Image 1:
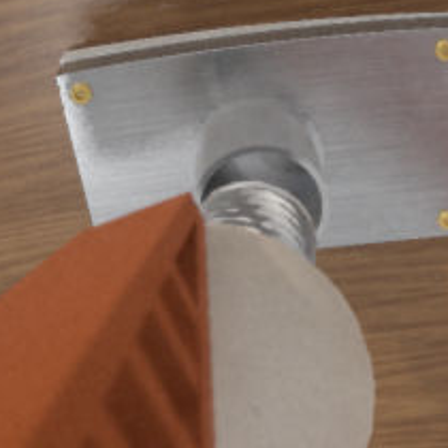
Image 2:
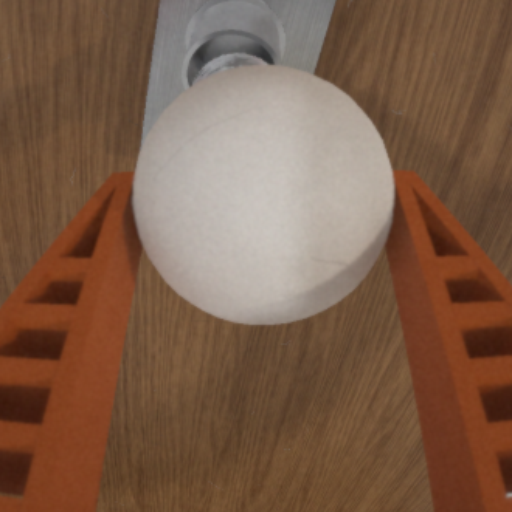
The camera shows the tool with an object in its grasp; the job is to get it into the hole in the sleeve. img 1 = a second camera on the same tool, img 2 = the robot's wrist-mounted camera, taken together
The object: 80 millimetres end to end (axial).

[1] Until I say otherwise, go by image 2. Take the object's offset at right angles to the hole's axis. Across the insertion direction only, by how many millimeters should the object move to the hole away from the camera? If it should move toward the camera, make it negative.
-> +1.8 mm
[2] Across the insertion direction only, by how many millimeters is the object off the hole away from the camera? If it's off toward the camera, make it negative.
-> -1.8 mm
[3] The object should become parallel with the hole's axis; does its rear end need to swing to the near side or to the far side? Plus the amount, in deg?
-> far side, 9°
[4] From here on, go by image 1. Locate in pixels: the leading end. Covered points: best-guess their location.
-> [254, 238]
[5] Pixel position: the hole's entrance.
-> [261, 209]
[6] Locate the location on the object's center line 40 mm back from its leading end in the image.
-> [219, 339]
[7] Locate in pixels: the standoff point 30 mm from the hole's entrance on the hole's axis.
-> [269, 279]
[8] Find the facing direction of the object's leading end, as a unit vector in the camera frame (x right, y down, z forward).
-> [0.18, -0.57, 0.80]
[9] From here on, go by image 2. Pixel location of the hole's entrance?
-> [231, 75]
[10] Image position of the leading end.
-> [235, 95]
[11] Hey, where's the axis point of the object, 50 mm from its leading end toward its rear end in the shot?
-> [259, 180]
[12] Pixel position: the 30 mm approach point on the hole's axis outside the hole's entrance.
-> [226, 126]
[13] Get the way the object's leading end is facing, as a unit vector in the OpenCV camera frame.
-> [-0.13, -0.52, 0.85]
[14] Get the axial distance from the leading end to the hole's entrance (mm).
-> 15.8 mm
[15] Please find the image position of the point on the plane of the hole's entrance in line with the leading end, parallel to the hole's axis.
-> [237, 71]
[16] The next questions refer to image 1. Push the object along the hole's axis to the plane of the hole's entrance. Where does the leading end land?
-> [251, 204]
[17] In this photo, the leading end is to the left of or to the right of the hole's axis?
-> left
